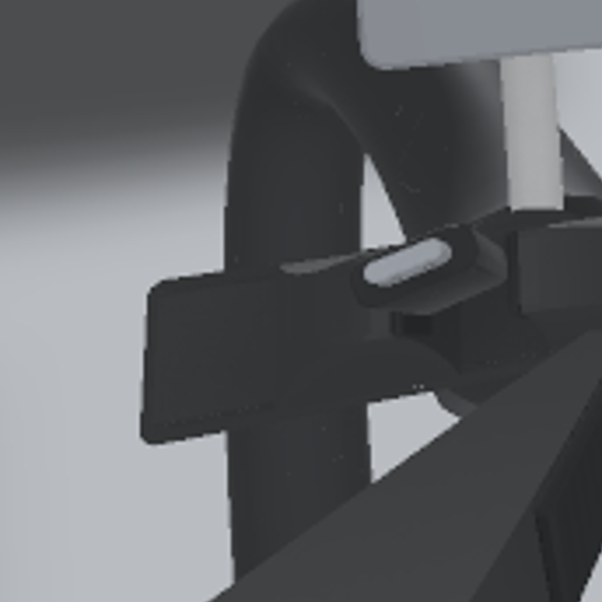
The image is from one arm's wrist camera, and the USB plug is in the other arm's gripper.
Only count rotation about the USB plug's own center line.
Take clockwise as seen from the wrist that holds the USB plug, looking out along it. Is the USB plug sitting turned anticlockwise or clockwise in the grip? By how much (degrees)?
Clockwise, 16°
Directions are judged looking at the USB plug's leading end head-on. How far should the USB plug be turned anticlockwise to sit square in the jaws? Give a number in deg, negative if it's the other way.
-16
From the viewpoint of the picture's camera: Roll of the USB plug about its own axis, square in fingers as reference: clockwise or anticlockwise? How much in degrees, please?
Anticlockwise, 16°
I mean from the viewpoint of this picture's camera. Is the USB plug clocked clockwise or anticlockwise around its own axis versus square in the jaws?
Anticlockwise
